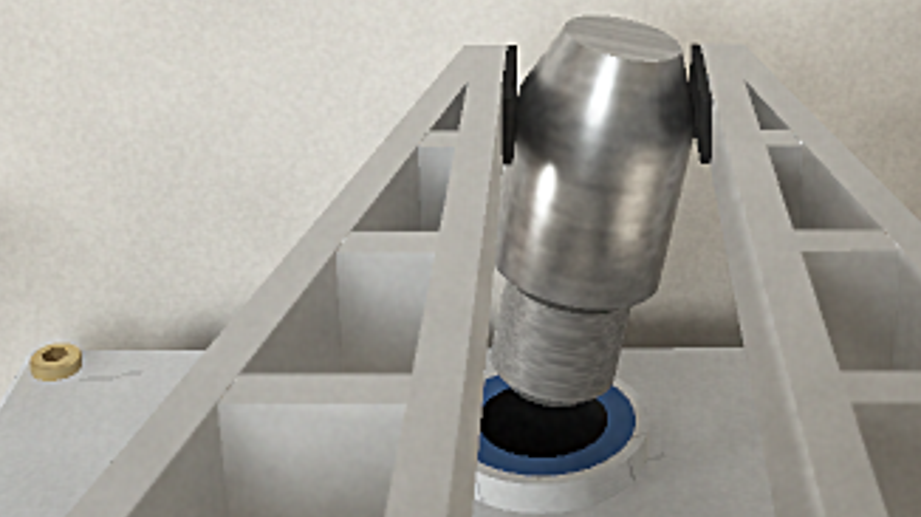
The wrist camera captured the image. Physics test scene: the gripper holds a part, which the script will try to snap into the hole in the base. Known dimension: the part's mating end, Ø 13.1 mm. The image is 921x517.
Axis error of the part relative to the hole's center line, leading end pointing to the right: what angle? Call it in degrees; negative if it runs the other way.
-11

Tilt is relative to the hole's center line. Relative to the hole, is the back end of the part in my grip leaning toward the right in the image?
Yes

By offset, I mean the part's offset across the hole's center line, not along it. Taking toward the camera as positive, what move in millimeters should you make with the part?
-1.4 mm

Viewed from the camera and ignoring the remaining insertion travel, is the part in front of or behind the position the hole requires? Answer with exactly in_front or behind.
in_front
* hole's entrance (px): (543, 418)
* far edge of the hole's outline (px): (542, 382)
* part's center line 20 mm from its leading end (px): (585, 210)
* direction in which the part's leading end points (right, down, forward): [-0.18, 0.93, 0.32]
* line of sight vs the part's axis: 58°
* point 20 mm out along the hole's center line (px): (540, 250)
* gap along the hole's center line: 5.6 mm
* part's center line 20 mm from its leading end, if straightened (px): (546, 207)
